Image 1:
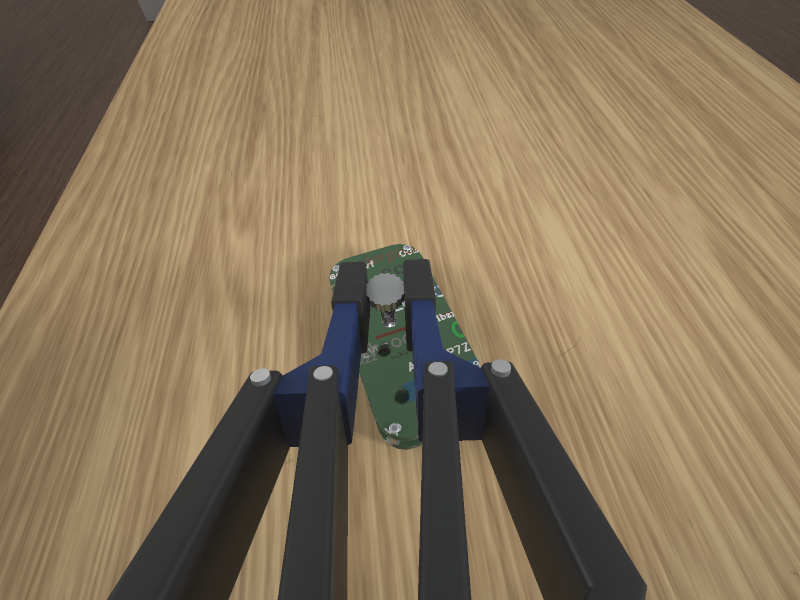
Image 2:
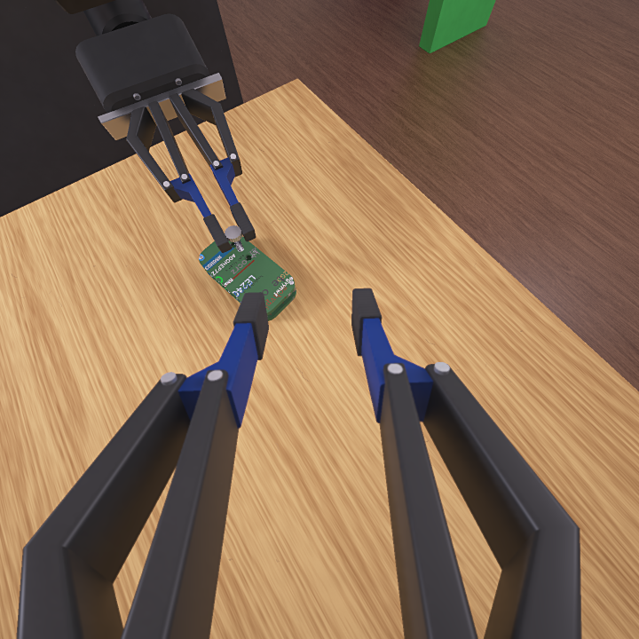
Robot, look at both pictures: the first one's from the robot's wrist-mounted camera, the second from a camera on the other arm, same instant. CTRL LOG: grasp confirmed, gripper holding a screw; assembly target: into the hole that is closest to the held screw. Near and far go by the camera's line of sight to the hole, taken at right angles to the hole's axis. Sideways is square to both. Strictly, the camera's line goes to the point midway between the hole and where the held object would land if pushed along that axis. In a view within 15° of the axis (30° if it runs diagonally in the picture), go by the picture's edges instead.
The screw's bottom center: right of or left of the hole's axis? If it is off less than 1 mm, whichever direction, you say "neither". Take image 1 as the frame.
right

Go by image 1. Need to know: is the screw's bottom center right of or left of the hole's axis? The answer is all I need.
right

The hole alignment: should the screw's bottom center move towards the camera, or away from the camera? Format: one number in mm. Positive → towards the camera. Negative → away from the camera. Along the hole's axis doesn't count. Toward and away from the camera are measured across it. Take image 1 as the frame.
2

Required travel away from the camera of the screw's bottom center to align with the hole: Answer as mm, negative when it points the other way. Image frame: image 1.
-2

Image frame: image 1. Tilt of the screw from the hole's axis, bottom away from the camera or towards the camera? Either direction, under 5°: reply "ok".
ok
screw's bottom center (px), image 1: (389, 321)
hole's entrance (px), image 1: (383, 349)
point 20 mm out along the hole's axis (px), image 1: (381, 326)
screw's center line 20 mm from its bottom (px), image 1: (385, 294)
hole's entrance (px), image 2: (248, 257)
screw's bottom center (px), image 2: (240, 249)
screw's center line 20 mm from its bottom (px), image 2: (234, 234)
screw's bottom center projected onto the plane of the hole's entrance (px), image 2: (246, 260)
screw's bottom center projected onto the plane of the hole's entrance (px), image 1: (391, 343)

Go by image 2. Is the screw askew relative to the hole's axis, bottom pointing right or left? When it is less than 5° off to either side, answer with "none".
none
